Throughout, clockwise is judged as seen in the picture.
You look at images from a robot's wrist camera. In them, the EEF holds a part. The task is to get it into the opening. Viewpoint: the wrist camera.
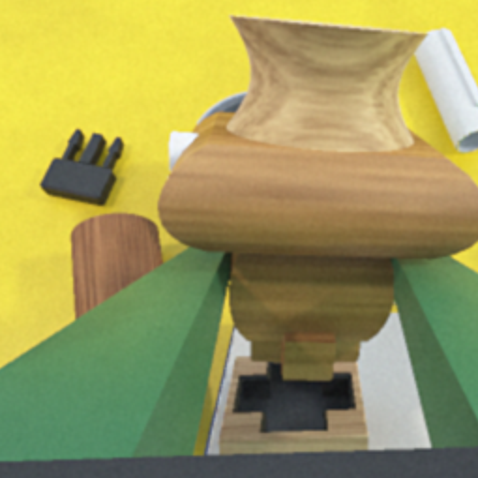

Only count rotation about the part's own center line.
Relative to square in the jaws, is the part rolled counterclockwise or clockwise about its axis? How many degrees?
Counterclockwise, 5 deg
